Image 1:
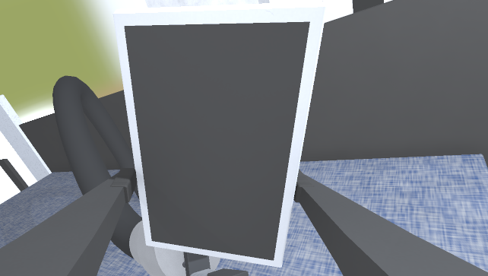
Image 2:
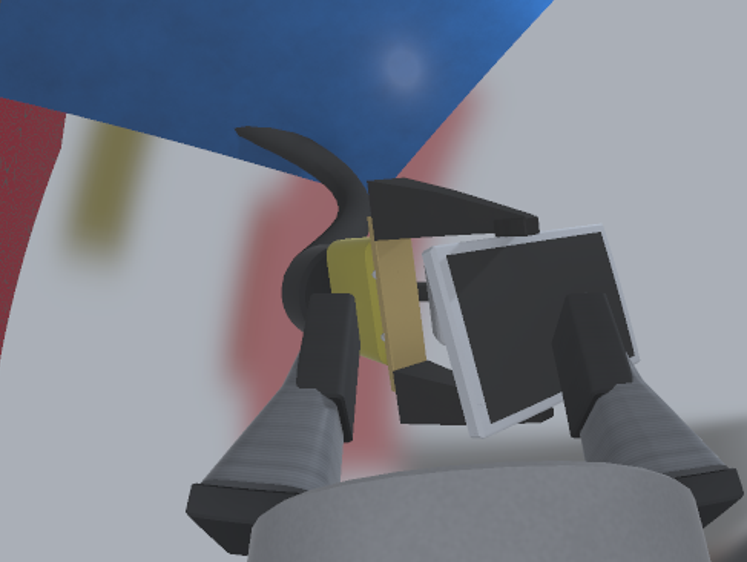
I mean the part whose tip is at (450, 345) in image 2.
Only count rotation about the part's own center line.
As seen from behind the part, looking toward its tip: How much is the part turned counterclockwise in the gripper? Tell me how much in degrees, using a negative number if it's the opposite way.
-16
